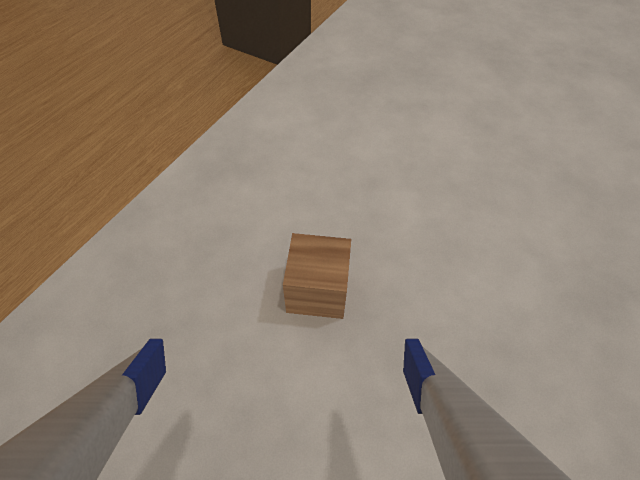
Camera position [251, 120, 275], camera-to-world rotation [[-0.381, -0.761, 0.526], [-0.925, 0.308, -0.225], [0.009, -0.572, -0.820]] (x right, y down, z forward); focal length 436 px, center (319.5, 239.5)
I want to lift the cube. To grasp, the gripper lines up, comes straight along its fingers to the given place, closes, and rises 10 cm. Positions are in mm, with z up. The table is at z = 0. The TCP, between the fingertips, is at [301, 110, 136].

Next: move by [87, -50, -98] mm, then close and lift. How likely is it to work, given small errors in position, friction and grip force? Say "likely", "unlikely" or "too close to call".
likely

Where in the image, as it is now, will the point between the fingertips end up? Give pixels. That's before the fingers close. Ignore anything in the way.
[320, 258]
